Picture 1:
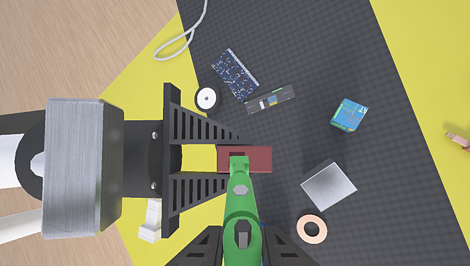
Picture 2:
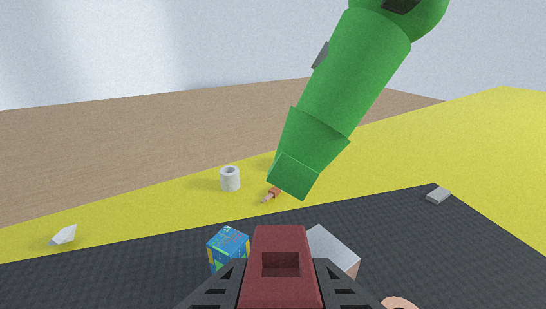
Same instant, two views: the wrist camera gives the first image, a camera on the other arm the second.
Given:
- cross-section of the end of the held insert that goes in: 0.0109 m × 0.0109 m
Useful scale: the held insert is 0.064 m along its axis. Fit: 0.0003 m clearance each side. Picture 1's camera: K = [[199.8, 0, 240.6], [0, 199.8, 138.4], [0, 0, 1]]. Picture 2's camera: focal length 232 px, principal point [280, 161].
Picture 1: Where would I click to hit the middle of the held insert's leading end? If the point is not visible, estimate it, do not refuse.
[239, 163]
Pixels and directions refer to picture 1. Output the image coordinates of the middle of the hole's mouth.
[236, 159]
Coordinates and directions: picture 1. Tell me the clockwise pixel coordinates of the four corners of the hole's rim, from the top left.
[228, 151], [244, 151], [244, 167], [228, 167]
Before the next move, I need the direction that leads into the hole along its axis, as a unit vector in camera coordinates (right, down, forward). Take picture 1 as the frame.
[0.00, 0.04, 1.00]
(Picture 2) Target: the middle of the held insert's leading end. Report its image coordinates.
[283, 186]
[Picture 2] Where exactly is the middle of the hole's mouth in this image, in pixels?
[280, 263]
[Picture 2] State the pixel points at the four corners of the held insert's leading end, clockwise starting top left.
[267, 173], [297, 190], [301, 201], [266, 181]
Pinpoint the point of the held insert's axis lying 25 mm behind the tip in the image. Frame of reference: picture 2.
[331, 105]
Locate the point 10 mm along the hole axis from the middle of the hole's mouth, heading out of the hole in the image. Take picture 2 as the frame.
[280, 230]
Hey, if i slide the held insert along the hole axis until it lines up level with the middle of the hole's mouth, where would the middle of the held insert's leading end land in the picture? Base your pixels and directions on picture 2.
[283, 259]
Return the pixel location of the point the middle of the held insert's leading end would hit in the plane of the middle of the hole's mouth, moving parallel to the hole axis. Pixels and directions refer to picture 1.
[239, 160]
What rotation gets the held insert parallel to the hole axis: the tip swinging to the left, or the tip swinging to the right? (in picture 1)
Right
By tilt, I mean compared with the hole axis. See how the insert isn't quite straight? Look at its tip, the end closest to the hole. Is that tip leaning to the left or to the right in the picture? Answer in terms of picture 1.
Left
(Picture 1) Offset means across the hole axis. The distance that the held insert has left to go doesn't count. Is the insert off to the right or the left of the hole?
It's off to the right.
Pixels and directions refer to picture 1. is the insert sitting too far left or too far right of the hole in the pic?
too far right
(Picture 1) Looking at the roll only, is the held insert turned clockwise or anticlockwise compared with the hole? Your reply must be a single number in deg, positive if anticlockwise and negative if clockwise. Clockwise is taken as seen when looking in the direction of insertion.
0
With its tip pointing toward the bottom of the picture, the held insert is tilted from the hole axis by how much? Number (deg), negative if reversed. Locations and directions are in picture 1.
-30
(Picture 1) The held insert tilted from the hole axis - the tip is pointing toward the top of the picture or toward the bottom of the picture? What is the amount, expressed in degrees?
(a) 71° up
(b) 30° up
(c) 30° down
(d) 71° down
b
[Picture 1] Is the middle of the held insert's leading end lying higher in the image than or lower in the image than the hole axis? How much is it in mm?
Lower, 0.7 mm
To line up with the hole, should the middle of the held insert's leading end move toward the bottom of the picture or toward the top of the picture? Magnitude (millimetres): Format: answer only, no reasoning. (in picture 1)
Up, 0.7 mm
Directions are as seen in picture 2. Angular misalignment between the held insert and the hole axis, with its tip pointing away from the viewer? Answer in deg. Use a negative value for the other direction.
-3
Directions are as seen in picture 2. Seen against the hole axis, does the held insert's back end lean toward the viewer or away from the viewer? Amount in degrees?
Away, 3°
